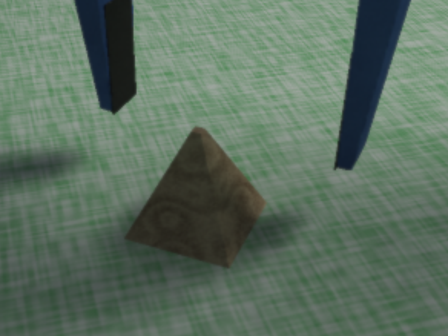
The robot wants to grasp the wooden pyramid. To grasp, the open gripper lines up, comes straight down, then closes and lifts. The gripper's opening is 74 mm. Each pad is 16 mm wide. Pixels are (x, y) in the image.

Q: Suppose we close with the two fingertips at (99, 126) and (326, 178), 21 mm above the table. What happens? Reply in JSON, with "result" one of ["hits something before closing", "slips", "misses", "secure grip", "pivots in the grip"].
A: {"result": "secure grip"}
